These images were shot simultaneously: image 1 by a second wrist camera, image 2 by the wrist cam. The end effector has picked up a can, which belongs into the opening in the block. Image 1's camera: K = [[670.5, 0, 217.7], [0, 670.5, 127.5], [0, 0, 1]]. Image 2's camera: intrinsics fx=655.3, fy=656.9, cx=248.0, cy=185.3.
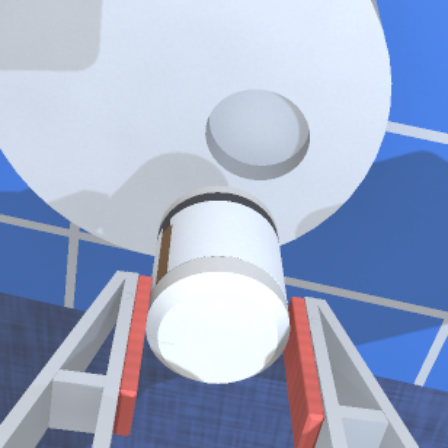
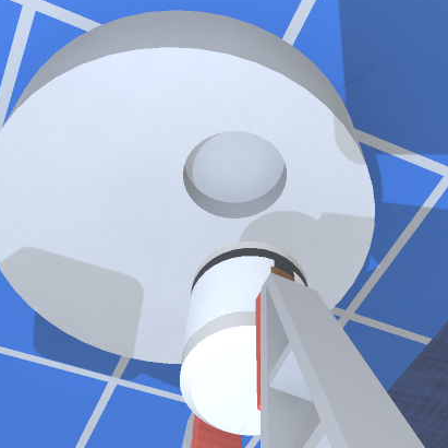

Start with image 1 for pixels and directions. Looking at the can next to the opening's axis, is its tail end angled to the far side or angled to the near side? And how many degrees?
4.6 degrees to the near side
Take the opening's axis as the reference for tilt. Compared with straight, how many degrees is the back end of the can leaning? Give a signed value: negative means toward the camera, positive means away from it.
-4.6°
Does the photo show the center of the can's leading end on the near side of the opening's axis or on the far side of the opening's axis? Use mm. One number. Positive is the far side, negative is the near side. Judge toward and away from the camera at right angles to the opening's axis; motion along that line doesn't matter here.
+4.6
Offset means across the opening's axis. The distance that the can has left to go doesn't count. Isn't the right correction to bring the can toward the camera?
Yes
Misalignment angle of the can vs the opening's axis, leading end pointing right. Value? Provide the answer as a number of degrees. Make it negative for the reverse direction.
-6.8
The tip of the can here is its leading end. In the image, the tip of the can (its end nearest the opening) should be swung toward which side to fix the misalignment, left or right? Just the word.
right
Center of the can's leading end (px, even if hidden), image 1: (217, 230)
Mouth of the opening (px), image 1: (257, 136)
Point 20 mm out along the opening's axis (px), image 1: (249, 185)
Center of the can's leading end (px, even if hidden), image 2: (249, 285)
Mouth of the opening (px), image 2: (235, 176)
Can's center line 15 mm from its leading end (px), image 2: (250, 334)
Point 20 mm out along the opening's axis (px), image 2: (236, 230)
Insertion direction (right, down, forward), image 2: [-0.03, -0.55, 0.83]
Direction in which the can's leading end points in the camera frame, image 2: [0.00, -0.43, 0.90]
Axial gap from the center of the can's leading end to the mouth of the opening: 30.2 mm
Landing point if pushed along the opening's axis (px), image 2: (246, 197)
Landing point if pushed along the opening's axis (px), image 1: (234, 150)
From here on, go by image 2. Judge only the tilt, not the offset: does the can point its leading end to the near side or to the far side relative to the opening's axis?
Far side
